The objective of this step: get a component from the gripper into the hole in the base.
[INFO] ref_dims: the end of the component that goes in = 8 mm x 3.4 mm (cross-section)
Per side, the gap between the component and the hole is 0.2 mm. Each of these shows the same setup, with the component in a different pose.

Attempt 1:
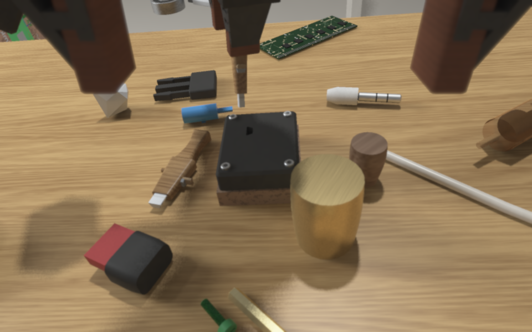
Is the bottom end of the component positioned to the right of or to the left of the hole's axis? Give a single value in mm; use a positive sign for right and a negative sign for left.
-2.6
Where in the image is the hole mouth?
(249, 130)
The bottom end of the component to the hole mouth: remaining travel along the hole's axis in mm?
16.7 mm

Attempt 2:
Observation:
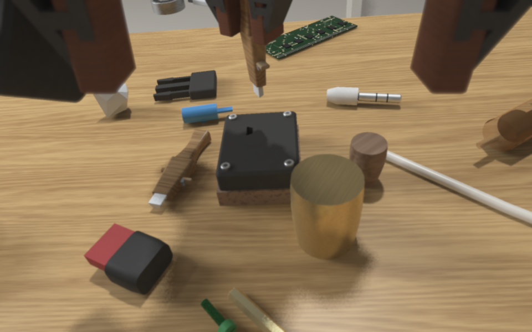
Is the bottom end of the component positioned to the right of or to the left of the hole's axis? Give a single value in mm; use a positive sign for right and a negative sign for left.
8.2
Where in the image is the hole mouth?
(249, 130)
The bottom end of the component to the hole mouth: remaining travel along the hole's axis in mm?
22.2 mm

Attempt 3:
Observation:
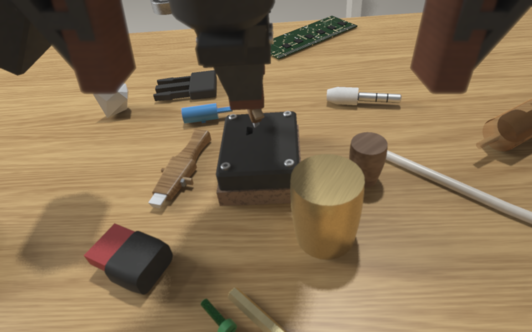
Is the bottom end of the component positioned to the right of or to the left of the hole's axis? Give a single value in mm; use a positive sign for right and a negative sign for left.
4.1
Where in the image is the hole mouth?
(249, 130)
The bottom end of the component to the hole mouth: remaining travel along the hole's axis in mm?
4.1 mm
